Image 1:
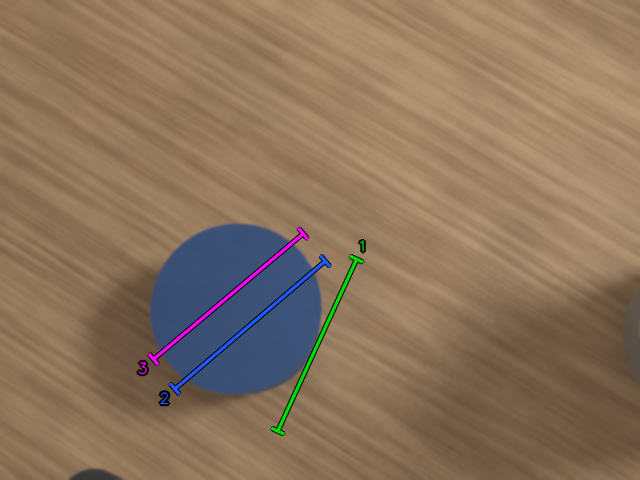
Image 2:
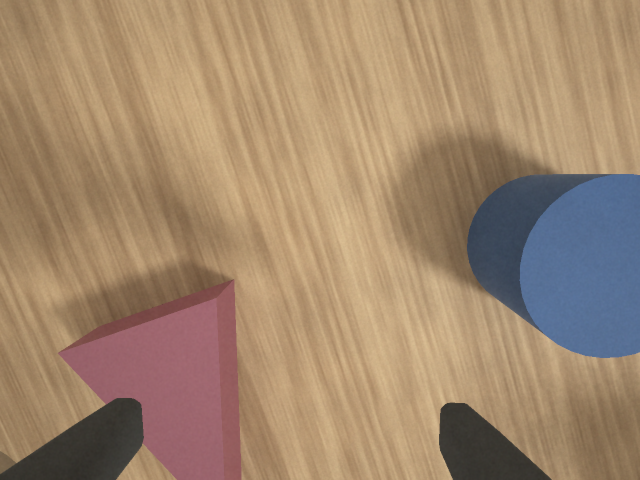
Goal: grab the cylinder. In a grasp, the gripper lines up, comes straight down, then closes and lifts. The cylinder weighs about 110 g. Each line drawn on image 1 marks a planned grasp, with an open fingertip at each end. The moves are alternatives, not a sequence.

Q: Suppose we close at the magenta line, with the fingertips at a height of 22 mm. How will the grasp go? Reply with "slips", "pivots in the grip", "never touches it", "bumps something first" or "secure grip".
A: secure grip

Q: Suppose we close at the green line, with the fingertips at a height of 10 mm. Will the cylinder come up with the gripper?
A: No

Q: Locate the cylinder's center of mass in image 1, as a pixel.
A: [243, 314]
